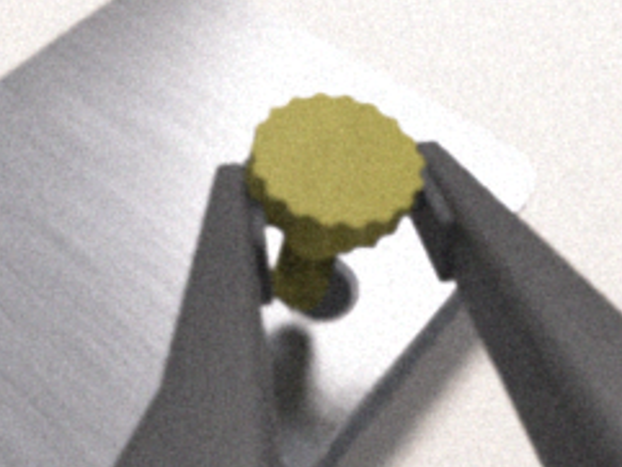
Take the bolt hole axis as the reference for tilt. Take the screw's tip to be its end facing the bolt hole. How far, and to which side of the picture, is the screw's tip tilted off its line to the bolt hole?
9° to the left

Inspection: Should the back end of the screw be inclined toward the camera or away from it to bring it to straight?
The back end should be inclined 2° toward the camera.

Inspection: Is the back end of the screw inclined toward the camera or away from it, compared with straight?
The back end is inclined 2° away from the camera.

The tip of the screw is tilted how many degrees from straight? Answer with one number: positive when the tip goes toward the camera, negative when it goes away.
+2°

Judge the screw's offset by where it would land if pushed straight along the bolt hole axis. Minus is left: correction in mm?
3 mm

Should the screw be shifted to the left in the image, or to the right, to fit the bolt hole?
It should be shifted to the right.

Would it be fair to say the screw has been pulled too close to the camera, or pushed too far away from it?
pulled

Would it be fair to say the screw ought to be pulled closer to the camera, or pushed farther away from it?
pushed
